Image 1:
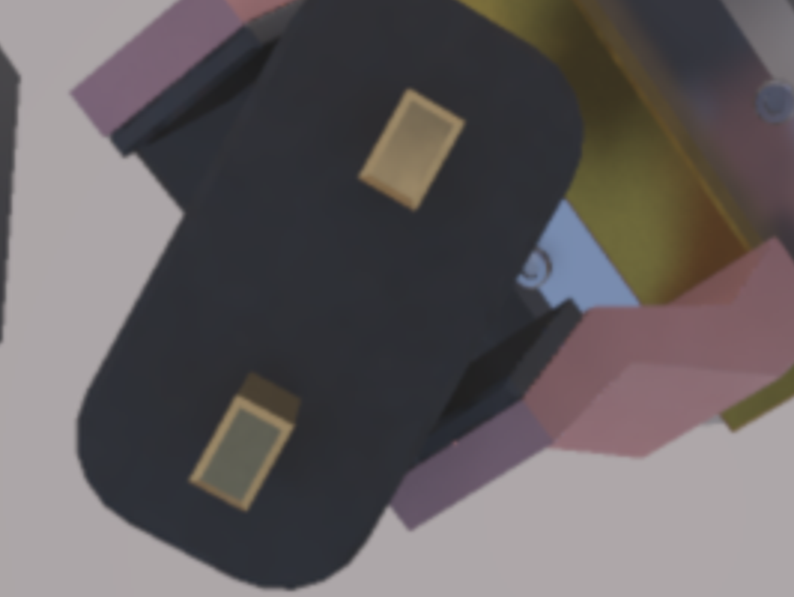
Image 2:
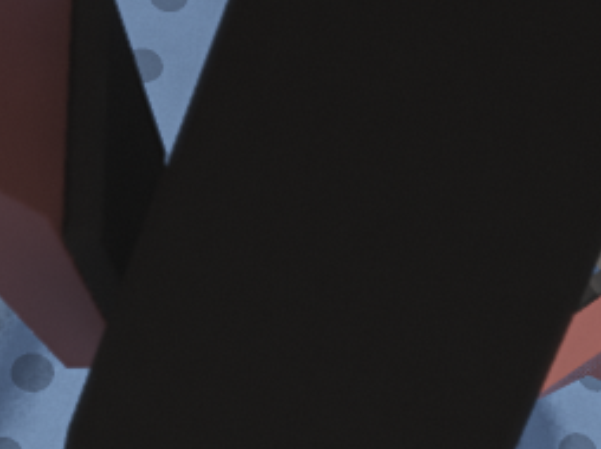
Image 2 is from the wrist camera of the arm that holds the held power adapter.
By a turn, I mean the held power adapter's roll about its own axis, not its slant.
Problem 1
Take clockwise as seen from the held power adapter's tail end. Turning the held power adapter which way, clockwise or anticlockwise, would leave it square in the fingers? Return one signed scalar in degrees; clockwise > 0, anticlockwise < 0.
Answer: -24

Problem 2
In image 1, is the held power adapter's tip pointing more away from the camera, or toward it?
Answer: Toward

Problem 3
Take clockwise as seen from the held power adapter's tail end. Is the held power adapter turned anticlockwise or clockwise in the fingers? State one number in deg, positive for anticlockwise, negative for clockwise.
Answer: -24

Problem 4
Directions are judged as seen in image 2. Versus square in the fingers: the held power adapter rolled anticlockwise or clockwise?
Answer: Clockwise
